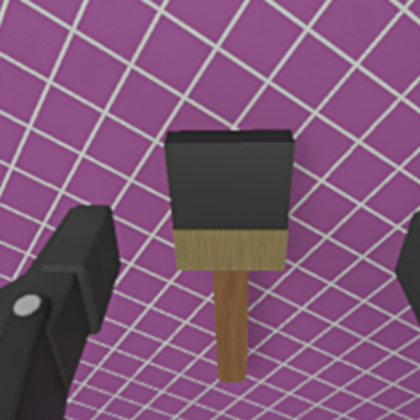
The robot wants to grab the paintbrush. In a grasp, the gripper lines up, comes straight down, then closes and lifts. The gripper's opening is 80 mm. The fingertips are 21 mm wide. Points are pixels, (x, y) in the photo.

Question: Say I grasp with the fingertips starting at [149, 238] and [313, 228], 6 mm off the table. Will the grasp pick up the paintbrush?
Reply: Yes.
